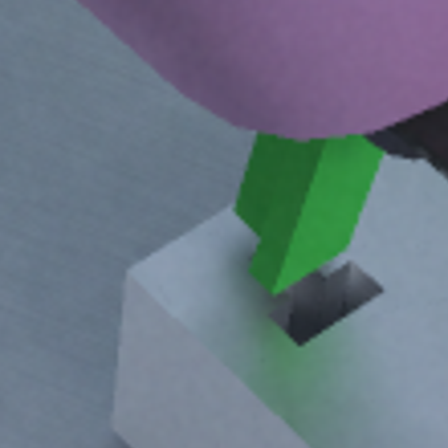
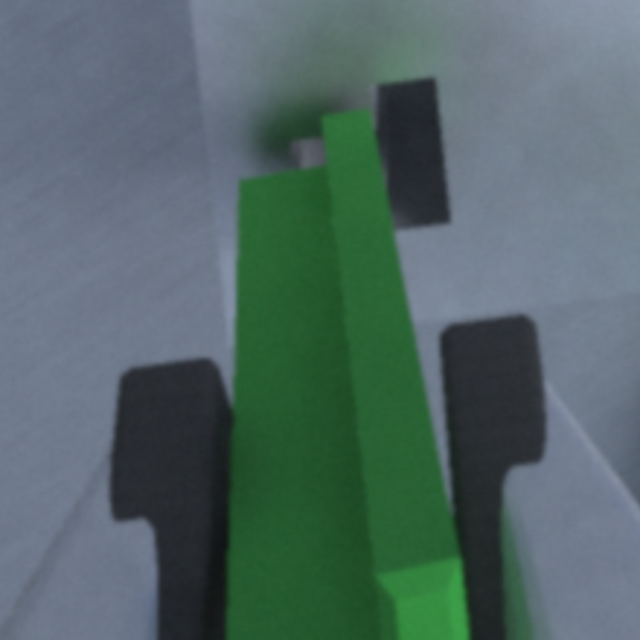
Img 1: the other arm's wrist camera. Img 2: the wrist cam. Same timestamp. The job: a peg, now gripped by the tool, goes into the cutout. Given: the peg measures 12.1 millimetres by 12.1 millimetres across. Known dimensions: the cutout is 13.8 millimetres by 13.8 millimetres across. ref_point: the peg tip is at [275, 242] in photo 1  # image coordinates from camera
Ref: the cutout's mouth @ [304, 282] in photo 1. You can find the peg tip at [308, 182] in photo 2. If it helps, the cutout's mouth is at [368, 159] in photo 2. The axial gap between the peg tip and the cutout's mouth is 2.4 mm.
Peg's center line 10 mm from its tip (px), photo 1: [292, 190]
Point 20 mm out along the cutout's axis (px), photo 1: [325, 168]
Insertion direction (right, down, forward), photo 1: [-0.01, 0.52, 0.85]
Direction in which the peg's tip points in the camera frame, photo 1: [-0.10, 0.47, 0.88]
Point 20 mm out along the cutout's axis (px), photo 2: [364, 287]
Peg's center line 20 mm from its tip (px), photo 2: [319, 305]
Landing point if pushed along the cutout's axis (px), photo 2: [310, 169]
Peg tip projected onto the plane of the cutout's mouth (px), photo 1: [273, 255]

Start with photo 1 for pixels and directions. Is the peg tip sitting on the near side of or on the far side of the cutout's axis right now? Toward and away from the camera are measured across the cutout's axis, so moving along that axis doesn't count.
Far side

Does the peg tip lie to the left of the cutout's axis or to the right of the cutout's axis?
Left

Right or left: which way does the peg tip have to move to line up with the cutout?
Right

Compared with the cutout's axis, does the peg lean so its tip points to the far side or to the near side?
Far side

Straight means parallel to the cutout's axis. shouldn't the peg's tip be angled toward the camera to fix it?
yes
